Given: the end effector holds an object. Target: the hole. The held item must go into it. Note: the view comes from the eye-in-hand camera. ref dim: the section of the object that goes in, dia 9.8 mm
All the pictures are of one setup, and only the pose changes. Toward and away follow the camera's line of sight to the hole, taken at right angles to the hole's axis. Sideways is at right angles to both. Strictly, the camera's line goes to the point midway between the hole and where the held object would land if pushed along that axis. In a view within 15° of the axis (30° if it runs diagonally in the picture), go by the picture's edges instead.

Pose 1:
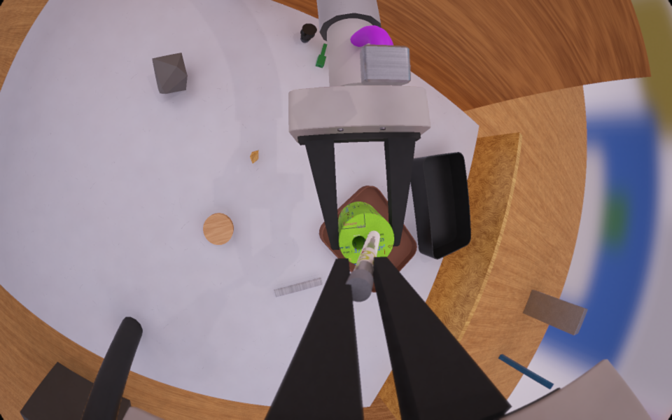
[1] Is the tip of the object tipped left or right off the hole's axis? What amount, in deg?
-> 11° right
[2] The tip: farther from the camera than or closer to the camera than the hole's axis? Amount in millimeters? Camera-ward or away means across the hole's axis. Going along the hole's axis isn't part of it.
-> 1.6 mm closer
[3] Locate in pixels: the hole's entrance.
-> (359, 243)
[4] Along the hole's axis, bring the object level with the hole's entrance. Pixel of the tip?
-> (373, 235)

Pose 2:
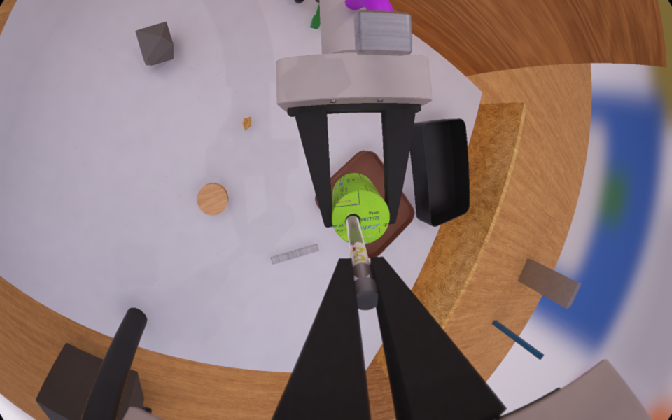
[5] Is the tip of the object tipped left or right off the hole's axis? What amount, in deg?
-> 0°
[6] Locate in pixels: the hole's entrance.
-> (353, 221)
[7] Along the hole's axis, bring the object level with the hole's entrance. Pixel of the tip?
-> (352, 221)

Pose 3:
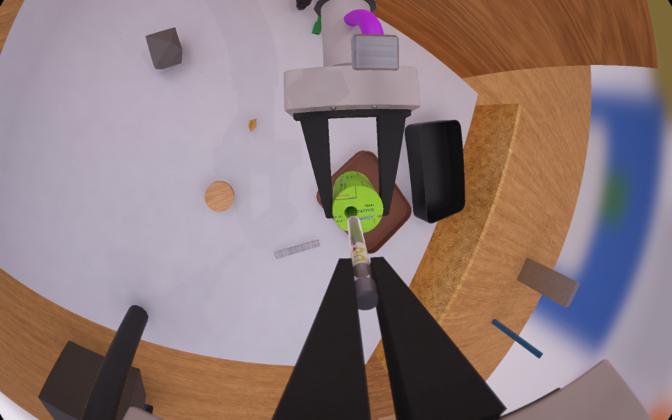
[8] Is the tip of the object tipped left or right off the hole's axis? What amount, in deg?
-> 0°
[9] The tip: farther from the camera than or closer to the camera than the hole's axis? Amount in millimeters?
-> 2.6 mm closer
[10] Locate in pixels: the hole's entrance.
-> (351, 212)
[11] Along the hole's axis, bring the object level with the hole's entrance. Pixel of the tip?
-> (351, 209)
